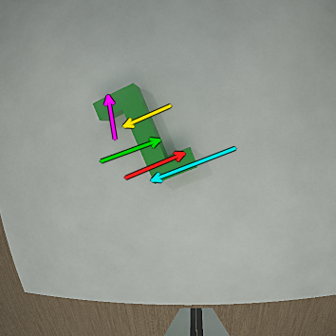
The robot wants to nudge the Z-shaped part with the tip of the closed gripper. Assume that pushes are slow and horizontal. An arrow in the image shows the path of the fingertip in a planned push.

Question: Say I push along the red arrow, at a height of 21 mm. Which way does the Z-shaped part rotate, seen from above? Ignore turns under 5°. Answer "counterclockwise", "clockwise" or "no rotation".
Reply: counterclockwise
